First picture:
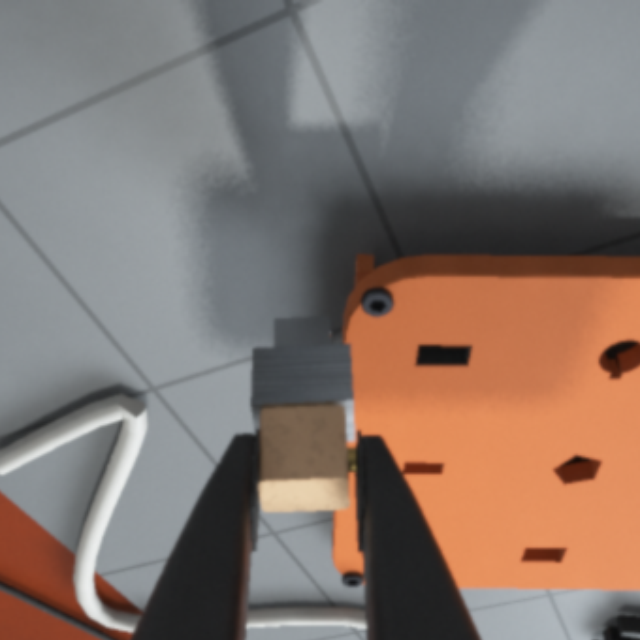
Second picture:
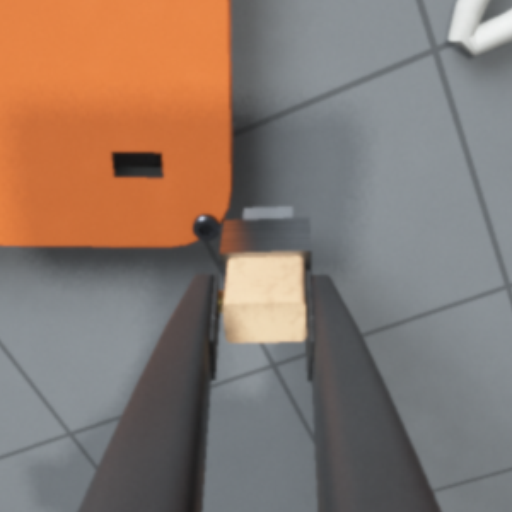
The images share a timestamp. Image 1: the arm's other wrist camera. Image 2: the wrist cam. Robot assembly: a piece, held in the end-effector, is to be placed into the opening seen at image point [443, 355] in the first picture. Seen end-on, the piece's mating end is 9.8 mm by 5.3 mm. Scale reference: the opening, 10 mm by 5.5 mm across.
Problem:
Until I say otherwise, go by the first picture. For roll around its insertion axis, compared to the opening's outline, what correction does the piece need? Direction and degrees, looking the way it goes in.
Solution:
Clockwise 3°
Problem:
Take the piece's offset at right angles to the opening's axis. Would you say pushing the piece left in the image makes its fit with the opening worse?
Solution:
Yes
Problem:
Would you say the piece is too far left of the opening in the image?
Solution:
Yes
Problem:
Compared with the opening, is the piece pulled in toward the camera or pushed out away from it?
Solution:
Pulled in
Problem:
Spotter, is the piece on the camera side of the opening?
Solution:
Yes
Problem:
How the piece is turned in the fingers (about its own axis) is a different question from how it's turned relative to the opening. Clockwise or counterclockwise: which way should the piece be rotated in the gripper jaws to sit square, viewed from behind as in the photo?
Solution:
Clockwise
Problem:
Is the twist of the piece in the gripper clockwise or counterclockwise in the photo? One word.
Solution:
counterclockwise
